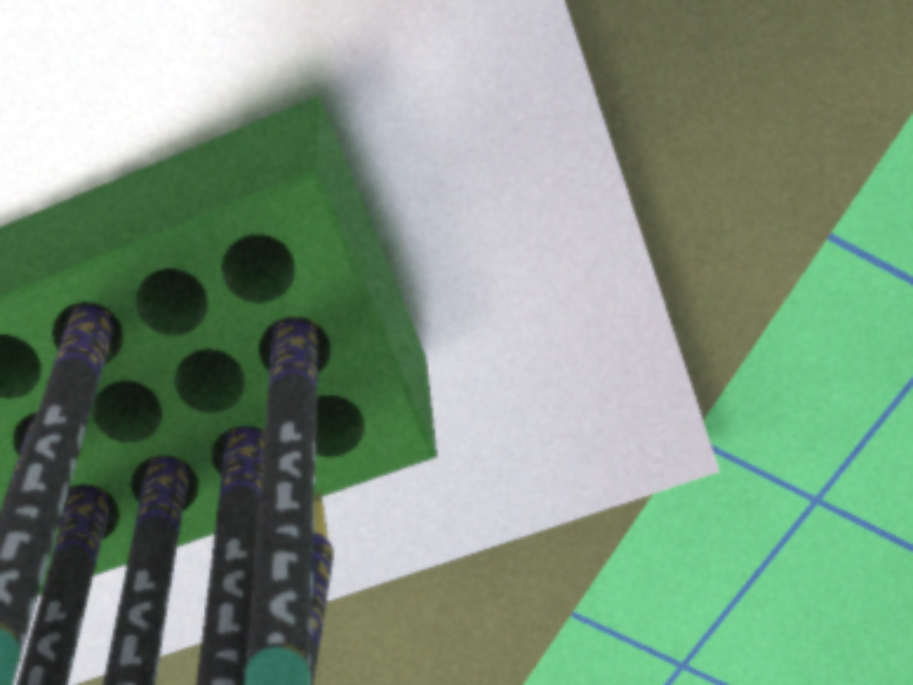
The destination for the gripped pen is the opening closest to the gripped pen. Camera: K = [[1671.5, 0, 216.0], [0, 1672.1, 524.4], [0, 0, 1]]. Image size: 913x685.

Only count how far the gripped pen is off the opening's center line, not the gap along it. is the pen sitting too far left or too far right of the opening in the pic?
too far left
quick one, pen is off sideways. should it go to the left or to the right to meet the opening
to the right
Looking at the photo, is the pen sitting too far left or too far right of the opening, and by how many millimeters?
Too far left, 1.4 mm
